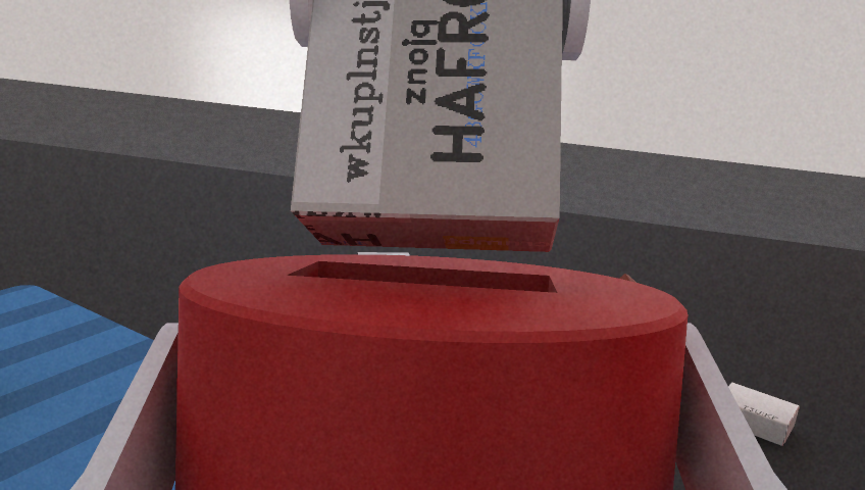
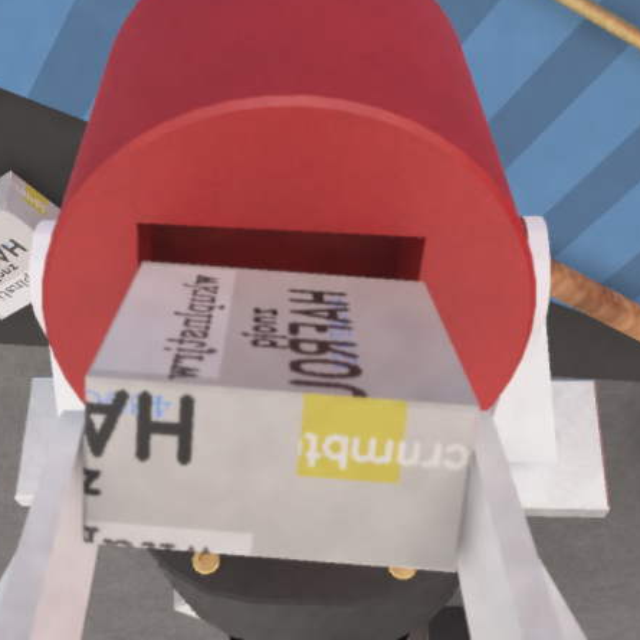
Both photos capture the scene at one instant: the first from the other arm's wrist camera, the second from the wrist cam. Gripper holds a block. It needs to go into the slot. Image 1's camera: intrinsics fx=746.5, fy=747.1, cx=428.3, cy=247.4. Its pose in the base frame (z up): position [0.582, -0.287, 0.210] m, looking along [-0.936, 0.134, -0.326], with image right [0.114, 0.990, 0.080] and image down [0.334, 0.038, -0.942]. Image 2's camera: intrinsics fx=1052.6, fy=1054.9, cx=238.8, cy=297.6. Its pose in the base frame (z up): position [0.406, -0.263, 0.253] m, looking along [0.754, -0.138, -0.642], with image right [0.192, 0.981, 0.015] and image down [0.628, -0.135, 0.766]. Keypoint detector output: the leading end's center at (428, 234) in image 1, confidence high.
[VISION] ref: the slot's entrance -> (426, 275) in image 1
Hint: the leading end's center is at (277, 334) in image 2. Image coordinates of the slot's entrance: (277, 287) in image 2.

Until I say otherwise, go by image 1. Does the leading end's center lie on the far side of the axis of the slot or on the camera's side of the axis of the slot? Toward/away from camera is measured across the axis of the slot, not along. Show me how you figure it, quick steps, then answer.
Image 1: leading end at (428, 234), slot at (426, 275)
Image 2: leading end at (277, 334), slot at (277, 287)
Let g be the gap along the axis, d the offset away from image 1's camera, and s the offset to the right in image 1
s ≈ 0.0 mm
In image 1 it looks 5.0 mm out along the axis: 0.99 g + 0.13 d = 5.0
In image 2 it looks 5.1 mm out along the axis: 0.59 g - 0.81 d - 0.03 s = 5.1
Solving: g = 5.4 mm, d = -2.4 mm
Answer: Camera's side
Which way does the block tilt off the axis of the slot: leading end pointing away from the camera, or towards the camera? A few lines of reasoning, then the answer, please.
If it were straight, the block would be seen about 86° from end-on
It's seen about 105° from end-on
Its back end leans 105 - 86 = 19° away from the camera, so its leading end points towards the camera
Answer: Towards
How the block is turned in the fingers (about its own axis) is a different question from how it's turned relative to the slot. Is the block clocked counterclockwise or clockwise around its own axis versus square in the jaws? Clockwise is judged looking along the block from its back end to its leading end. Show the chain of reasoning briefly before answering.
Across its leading end, its midline runs from (306, 230) to (555, 238)
Square in the fingers, that would run from (304, 228) to (554, 240)
So it's rolled about 4° clockwise
Answer: Clockwise
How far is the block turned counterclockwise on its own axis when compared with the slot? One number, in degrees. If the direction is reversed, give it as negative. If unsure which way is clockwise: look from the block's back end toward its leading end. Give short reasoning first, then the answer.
Across its leading end, its midline runs from (306, 230) to (555, 238)
Matched to the slot, that would run from (305, 230) to (554, 238)
So it's rolled about 1° clockwise
Answer: -1
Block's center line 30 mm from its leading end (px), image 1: (441, 13)
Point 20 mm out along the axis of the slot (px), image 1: (434, 114)
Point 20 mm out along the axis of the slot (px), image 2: (276, 408)
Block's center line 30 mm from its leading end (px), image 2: (275, 452)
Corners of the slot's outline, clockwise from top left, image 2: (136, 222), (426, 237), (407, 348), (139, 334)
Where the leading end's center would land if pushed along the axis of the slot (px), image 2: (277, 304)
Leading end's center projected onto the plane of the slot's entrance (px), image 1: (426, 277)
